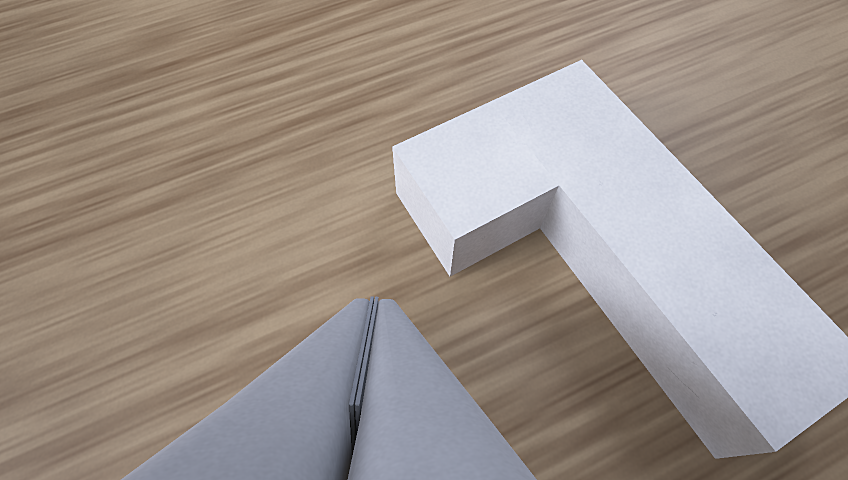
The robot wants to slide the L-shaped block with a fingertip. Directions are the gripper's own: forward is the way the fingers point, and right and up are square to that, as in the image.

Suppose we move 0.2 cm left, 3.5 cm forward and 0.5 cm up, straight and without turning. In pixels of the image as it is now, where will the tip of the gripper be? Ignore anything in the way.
[380, 230]

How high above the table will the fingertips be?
-0.2 cm

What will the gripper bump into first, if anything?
The table
